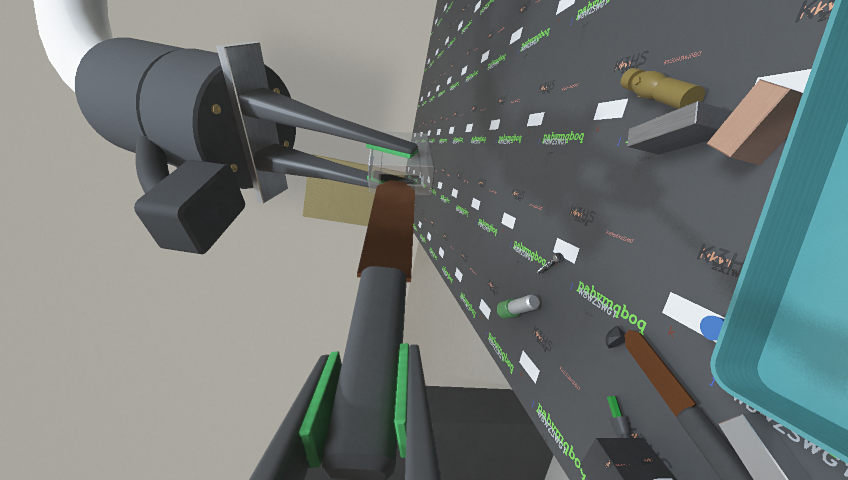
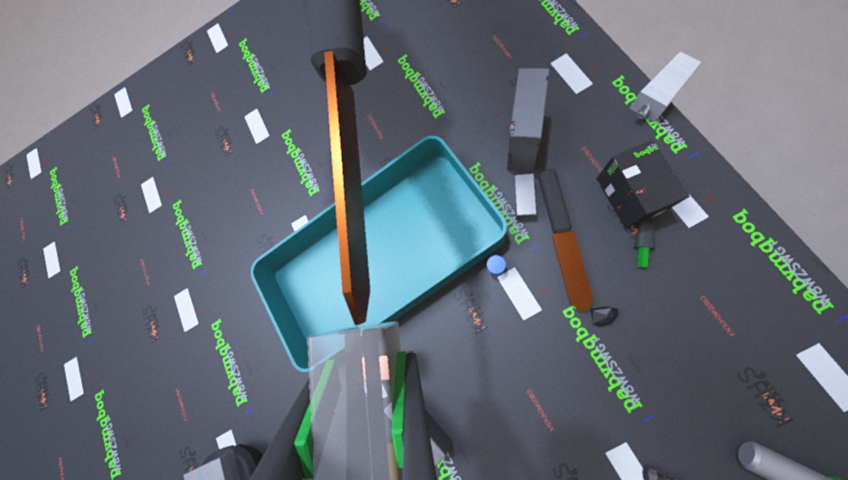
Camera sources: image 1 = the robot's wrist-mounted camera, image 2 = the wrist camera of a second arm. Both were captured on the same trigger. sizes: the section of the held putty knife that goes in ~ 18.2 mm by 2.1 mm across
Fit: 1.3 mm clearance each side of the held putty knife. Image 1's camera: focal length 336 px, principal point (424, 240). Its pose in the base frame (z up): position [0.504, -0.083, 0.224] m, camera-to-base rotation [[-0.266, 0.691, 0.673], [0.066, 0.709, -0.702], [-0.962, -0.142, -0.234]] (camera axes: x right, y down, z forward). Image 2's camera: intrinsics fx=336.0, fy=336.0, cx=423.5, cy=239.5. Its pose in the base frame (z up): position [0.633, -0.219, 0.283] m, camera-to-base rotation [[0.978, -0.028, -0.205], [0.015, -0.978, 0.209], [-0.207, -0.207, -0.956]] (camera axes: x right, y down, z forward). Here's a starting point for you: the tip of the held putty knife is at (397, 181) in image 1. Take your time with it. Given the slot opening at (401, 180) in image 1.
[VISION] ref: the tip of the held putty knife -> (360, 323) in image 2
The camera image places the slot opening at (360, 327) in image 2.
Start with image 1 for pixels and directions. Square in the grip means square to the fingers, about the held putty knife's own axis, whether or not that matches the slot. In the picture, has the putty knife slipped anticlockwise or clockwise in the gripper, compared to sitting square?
clockwise
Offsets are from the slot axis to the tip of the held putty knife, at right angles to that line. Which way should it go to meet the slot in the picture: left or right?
Right
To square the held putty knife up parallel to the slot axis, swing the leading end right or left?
Left
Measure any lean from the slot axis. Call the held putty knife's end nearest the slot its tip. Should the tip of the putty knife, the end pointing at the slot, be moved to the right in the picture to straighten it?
No
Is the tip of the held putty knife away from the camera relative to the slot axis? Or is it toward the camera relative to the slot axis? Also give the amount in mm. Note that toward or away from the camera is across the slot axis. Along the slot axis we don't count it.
0.4 mm away
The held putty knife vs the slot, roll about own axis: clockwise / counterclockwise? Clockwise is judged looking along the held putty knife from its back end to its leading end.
Clockwise
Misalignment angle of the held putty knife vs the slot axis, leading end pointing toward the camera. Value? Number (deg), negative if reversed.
0
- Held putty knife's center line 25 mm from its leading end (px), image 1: (393, 209)
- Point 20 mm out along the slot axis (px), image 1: (401, 201)
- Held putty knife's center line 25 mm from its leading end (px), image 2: (352, 225)
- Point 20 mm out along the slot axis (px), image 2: (354, 250)
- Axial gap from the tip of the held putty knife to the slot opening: 0.9 mm
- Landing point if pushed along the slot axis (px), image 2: (360, 327)
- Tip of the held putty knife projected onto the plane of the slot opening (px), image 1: (397, 181)
